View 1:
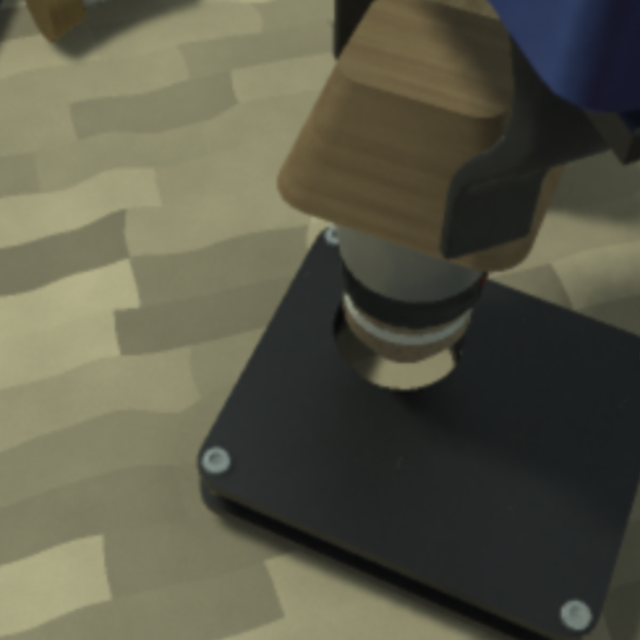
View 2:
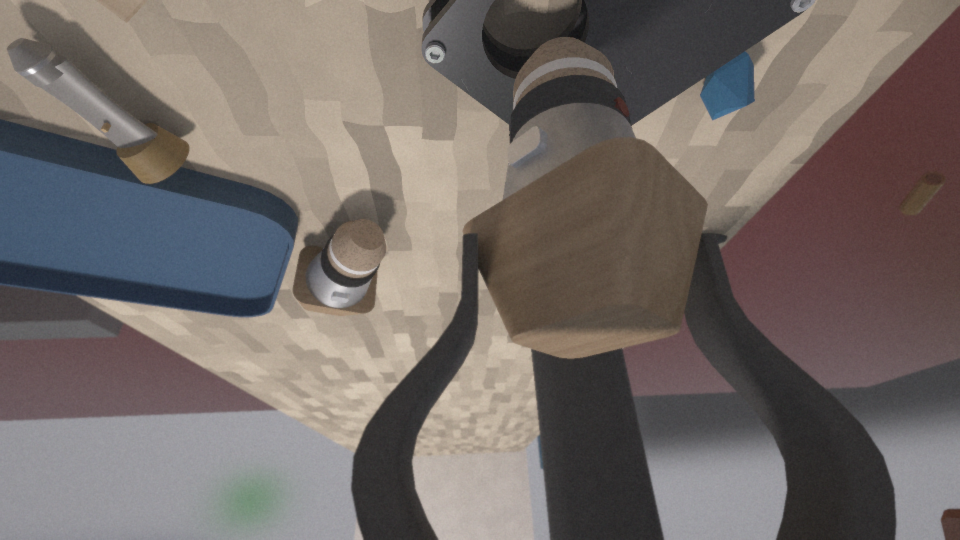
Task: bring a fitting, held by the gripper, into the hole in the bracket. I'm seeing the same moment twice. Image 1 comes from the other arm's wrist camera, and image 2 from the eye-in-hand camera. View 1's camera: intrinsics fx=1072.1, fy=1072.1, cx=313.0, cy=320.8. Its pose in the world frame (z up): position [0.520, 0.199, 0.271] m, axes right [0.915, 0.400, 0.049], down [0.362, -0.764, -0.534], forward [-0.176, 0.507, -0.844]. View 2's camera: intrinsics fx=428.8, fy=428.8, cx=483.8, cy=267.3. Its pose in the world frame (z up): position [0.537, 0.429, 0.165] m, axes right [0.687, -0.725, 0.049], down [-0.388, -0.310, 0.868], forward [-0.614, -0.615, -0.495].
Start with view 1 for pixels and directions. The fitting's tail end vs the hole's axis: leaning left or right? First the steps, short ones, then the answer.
Tip at (404, 329)
50 mm back along its center line: (419, 201)
If it were straight, that would be at (432, 207)
The difference has a component of 13.3 px left
At about 4.62 px/mm, that's 13.3 / 4.62 = 2.9 mm
Its tail end leans asin(2.9 / 50) = 3° that way, so its tip points right
=> left
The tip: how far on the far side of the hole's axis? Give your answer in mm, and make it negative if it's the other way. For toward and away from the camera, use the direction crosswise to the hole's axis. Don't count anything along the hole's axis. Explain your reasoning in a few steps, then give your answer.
View 1: tip at (404, 329), hole at (398, 330)
View 2: tip at (560, 66), hole at (535, 34)
Let g be the gap along the axis, d the offset away from view 1's camera, and s the offset to the right in view 1
s ≈ 1.3 mm
In view 1 it looks 0.5 mm out along the axis: 0.54 g + 0.84 d = 0.5
In view 2 it looks 11.1 mm out along the axis: 0.54 g - 0.63 d - 0.56 s = 11.1
Solving: g = 12.9 mm, d = -7.7 mm
=> -7.7
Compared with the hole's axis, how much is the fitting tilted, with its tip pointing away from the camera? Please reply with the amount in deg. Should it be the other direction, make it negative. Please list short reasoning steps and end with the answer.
Tip at (404, 329)
50 mm back along its center line: (419, 201)
If it were straight, that would be at (432, 207)
The difference has a component of 3.7 px farther from the camera
At about 3.59 px/mm, that's 3.7 / 3.59 = 1.0 mm
Its tail end leans asin(1.0 / 50) = 1° that way, so its tip points closer to the camera
=> -1
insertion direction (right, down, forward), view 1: [-0.05, 0.53, 0.84]
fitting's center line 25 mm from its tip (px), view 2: (566, 121)
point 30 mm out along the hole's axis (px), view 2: (545, 93)
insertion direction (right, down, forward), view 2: [-0.05, -0.87, 0.49]
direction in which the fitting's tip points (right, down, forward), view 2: [0.00, -0.89, 0.46]
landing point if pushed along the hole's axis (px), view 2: (554, 42)
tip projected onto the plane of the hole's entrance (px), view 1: (398, 355)
